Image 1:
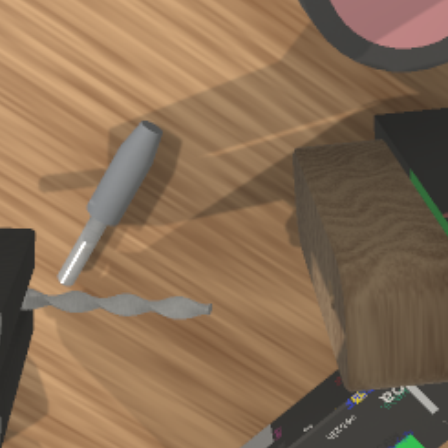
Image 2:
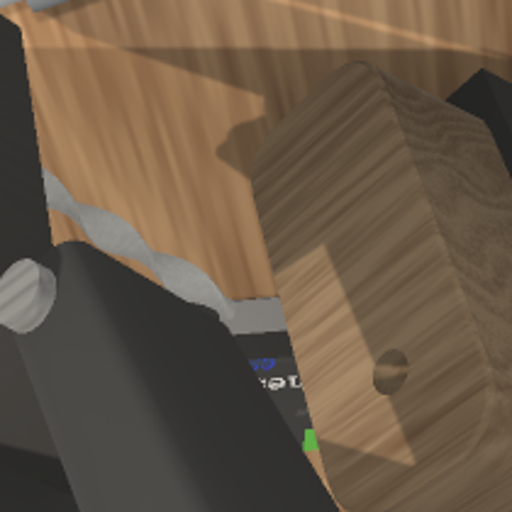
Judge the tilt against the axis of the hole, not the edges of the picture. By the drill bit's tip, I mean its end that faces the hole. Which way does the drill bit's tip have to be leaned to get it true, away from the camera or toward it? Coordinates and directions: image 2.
Away
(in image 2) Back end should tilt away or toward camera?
toward
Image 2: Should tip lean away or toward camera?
away
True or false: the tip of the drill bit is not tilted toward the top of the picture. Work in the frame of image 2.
True
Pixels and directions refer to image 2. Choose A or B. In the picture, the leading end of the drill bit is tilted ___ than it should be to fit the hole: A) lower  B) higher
A
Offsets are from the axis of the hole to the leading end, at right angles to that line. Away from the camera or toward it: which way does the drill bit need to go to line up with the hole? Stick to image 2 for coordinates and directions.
toward
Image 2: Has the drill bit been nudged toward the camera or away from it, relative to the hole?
Away from it
